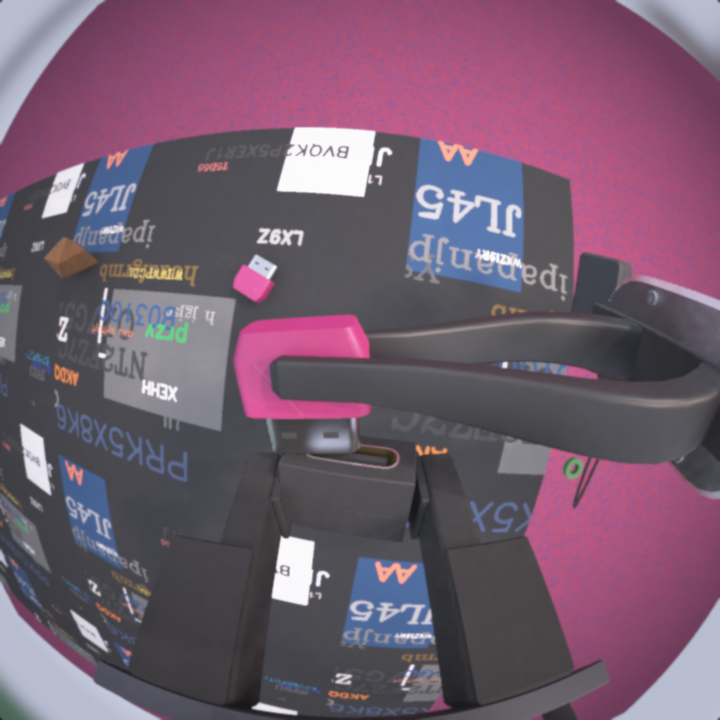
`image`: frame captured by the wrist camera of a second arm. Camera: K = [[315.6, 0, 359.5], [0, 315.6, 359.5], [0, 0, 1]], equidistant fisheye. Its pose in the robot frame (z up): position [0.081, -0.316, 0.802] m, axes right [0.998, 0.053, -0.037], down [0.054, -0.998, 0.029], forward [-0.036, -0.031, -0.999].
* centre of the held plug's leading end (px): [315, 445]
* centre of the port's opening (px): [351, 453]
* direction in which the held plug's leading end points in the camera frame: [0.05, 0.93, 0.37]
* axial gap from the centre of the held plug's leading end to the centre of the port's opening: 1.2 mm
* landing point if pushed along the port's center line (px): [315, 449]
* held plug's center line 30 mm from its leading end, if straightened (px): [311, 332]
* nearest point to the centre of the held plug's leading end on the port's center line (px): [351, 449]

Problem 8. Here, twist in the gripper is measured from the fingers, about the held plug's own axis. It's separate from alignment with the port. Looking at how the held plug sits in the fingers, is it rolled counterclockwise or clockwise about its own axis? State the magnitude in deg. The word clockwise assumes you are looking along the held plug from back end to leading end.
0°

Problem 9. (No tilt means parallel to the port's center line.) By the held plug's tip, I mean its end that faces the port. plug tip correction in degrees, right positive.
-5

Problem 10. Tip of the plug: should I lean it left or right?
Left.

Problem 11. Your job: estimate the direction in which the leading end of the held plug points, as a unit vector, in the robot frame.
[0.09, -0.93, -0.35]

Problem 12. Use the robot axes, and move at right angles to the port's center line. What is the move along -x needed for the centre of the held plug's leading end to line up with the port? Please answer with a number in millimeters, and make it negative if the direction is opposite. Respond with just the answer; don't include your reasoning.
-9.3

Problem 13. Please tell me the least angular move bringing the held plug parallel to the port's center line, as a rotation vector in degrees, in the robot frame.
[0, 2, -5]

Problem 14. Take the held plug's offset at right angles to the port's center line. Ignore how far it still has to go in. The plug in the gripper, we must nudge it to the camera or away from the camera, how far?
To the camera, 1.7 mm.

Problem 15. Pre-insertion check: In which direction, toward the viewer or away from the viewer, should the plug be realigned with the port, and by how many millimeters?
Toward the viewer, 1.7 mm

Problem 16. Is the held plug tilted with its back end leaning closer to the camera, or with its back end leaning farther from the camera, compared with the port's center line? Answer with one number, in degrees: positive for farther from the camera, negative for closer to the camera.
+1

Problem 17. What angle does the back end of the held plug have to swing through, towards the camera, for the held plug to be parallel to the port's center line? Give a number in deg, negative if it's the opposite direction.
+1

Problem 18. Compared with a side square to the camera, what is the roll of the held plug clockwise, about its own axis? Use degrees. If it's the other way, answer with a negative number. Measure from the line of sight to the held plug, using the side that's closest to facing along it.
+14

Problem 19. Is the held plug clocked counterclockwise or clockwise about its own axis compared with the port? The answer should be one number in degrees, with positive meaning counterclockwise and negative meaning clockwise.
+8

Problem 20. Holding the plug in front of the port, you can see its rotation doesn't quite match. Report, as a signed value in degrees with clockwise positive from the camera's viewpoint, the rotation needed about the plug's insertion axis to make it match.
+8 degrees

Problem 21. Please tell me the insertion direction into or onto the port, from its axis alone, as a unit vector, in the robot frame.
[0.00, -0.94, -0.35]
